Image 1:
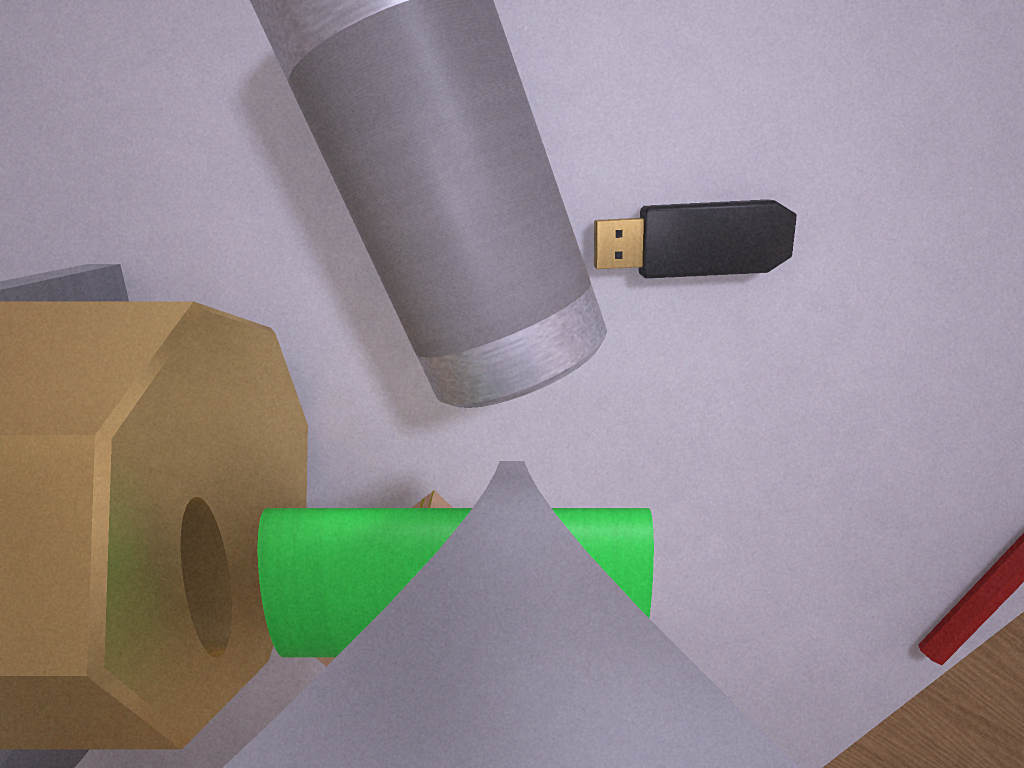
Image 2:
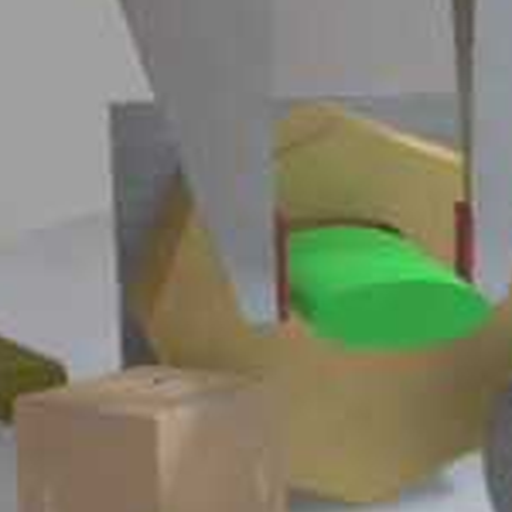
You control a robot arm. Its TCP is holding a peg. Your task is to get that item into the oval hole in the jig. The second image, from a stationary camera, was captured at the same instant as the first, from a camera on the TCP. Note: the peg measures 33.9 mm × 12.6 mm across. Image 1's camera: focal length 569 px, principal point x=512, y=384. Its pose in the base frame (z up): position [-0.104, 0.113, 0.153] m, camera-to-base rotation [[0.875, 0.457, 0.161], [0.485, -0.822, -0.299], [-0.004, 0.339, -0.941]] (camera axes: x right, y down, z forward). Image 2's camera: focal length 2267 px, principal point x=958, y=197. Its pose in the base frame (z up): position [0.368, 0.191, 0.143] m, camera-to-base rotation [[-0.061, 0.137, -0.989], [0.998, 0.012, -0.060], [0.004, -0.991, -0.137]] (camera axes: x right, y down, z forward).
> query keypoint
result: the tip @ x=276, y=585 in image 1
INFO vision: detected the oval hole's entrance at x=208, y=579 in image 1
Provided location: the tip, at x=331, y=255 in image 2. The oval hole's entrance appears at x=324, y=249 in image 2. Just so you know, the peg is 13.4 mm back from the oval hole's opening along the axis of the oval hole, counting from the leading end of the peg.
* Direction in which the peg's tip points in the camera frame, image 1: [-1.00, 0.00, 0.00]
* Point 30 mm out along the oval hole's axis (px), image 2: x=350, y=269
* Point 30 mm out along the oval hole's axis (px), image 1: x=361, y=579
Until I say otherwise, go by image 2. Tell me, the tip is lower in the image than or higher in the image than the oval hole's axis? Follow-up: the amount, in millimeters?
Higher, 0.6 mm
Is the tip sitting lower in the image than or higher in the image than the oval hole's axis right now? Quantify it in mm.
Higher, 0.6 mm
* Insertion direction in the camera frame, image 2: [-0.43, -0.13, 0.89]
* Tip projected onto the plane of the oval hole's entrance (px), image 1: x=207, y=585
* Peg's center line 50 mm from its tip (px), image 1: x=532, y=585
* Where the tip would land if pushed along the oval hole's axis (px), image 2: x=320, y=246
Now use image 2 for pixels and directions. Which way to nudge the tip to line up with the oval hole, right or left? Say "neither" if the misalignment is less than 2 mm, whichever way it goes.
neither
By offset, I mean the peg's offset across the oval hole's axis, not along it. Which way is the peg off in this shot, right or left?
It's off to the left.
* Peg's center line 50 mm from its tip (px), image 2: x=378, y=294
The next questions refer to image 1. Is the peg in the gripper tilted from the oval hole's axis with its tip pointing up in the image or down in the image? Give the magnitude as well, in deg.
0°
